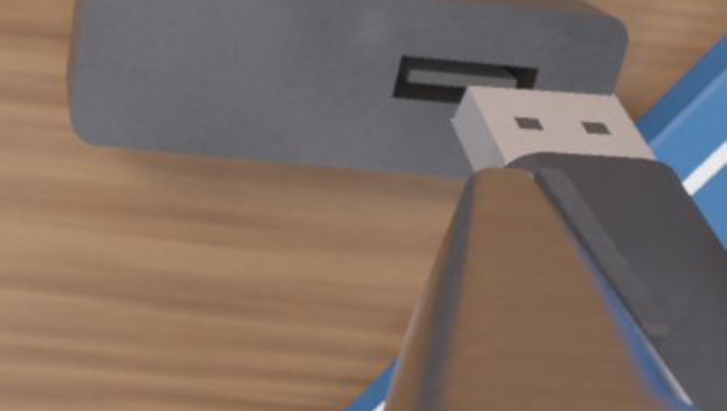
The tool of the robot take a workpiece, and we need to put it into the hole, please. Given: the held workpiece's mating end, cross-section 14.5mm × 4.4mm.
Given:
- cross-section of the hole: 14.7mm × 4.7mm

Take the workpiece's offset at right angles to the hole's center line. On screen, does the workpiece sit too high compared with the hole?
Yes
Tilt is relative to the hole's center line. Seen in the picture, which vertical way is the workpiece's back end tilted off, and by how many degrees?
Down, 19°
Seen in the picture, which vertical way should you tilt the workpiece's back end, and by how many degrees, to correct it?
Up, 19°
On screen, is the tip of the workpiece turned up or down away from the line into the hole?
up
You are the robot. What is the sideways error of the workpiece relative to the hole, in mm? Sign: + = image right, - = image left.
+1.9 mm
